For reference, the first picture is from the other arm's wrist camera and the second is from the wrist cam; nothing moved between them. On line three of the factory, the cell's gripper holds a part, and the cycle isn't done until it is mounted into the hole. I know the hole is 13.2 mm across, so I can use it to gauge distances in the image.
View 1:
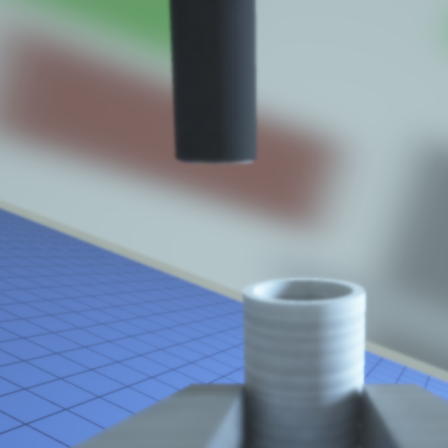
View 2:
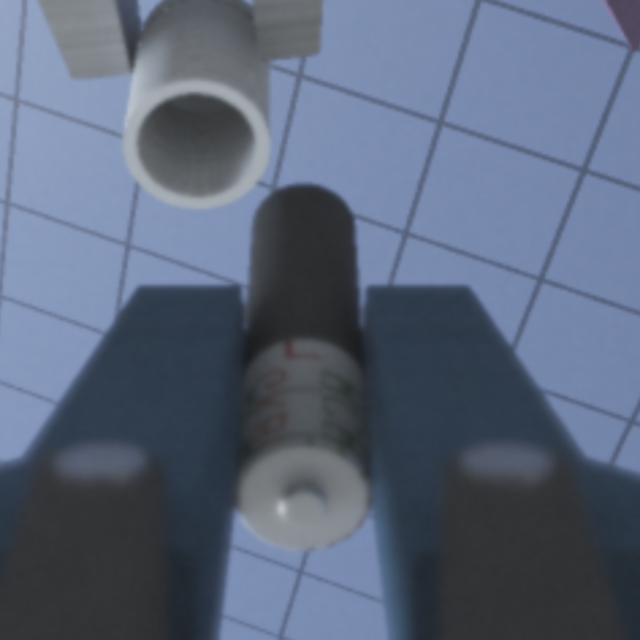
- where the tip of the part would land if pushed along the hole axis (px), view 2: (300, 146)
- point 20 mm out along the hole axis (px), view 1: (303, 135)
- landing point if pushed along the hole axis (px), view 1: (219, 287)
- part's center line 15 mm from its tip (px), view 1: (213, 39)
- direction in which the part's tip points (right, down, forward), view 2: [0.00, -0.46, 0.89]
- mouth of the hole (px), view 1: (303, 289)
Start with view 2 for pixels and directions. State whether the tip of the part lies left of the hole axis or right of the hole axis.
right
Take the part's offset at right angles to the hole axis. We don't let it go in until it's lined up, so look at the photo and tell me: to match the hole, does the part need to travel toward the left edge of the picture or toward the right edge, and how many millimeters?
Toward the left edge, 11.4 mm
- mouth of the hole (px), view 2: (196, 146)
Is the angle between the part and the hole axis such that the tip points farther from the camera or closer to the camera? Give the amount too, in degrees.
farther, 4.6°
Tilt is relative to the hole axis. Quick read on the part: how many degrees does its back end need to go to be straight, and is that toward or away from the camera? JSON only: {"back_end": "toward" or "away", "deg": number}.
{"back_end": "away", "deg": 4.6}
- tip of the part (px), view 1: (216, 160)
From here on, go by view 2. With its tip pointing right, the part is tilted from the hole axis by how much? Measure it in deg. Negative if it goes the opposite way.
1.3
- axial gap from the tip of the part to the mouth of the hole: 16.9 mm
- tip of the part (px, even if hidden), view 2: (303, 228)
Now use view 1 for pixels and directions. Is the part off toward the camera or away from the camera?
away from the camera
